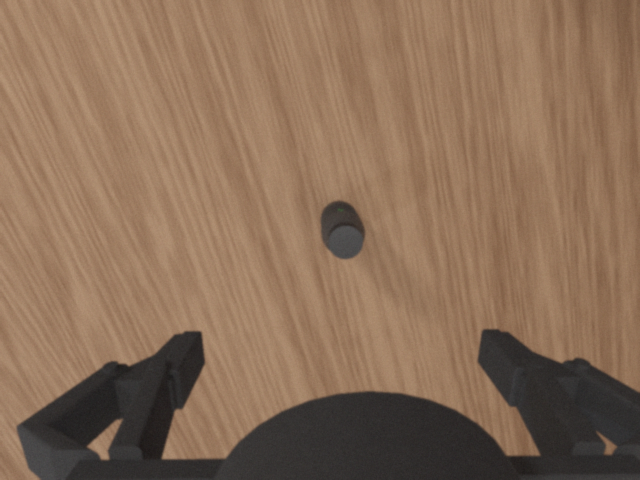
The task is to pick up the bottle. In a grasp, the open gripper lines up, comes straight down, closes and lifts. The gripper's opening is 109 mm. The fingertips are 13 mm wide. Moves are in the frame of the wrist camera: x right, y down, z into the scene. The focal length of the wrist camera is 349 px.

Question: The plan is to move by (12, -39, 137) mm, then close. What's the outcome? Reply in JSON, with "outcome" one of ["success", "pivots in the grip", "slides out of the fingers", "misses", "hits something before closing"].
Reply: {"outcome": "misses"}
